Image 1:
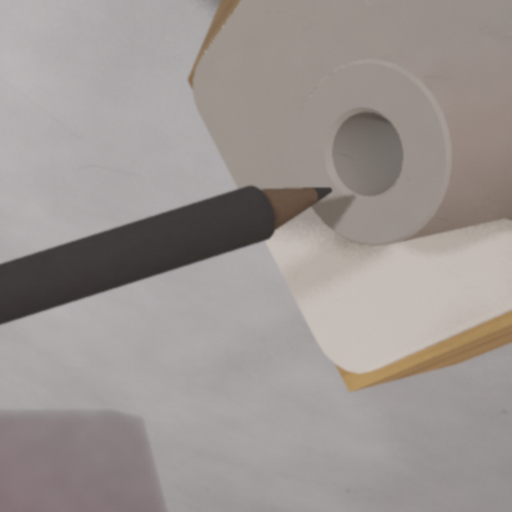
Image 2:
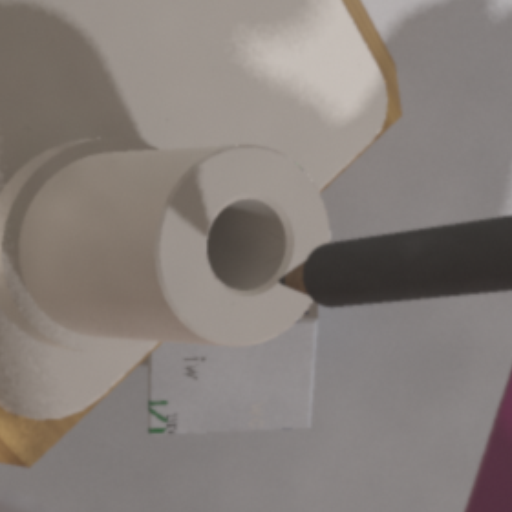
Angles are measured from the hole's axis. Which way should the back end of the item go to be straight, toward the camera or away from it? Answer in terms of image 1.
Toward the camera, by 7.2°.
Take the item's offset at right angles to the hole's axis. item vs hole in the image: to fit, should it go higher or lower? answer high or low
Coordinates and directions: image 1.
high
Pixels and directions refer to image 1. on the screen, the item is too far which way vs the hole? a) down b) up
a
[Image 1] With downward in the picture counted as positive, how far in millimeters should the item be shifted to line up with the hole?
-3.7 mm
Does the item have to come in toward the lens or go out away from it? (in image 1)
out
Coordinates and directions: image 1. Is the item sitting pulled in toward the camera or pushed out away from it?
Pulled in toward the camera, 3.4 mm.
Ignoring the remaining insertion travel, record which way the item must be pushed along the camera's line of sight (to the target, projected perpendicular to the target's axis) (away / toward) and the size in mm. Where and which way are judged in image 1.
Away, 3.4 mm
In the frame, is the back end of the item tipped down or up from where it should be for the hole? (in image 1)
down
